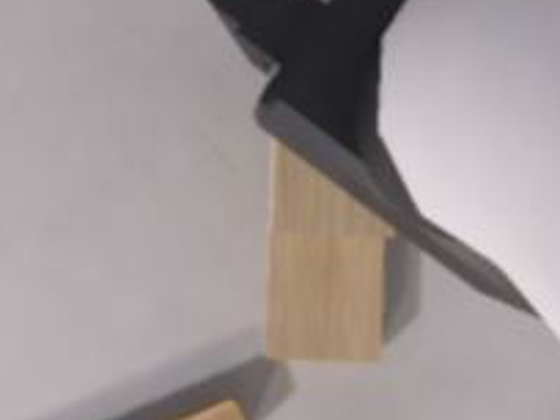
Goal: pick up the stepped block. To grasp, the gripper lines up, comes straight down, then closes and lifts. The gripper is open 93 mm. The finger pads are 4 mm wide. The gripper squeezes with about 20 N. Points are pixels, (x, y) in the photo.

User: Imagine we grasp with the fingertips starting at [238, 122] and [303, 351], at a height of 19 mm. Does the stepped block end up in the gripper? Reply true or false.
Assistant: false
